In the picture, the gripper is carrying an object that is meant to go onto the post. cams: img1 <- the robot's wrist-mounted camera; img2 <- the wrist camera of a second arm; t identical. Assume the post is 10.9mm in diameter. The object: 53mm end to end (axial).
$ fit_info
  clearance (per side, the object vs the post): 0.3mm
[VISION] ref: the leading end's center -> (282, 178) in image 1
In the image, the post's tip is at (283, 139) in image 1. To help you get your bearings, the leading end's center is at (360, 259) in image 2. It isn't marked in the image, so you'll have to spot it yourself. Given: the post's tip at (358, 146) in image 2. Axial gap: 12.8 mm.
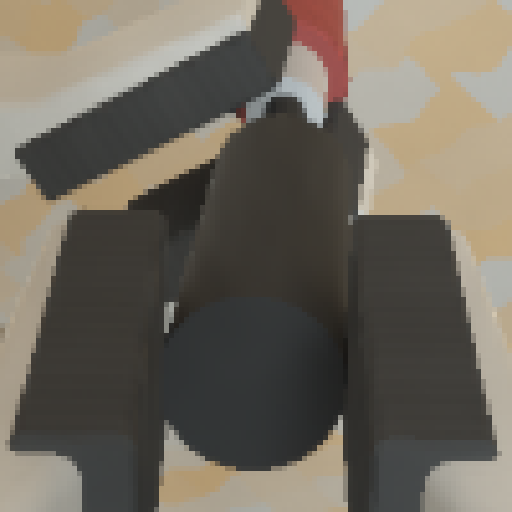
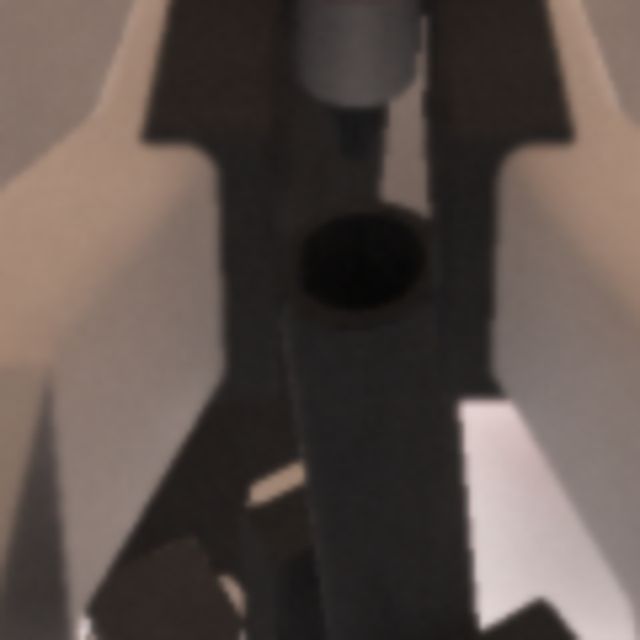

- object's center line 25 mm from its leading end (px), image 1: (270, 259)
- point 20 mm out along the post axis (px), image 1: (281, 207)
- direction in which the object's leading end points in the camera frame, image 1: [0.04, -0.25, 0.97]
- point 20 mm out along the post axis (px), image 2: (358, 321)
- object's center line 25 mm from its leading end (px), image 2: (383, 455)
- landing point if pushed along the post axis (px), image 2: (360, 145)
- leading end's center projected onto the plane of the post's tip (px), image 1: (283, 137)
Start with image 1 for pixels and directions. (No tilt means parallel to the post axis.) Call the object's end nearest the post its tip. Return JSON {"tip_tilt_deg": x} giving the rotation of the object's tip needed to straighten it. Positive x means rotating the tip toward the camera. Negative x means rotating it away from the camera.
{"tip_tilt_deg": 5}
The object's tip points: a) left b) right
b
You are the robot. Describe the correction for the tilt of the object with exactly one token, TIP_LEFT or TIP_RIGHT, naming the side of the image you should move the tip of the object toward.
TIP_LEFT
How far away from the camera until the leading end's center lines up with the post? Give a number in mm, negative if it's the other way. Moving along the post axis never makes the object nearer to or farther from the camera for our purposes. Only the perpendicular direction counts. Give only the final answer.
0.2
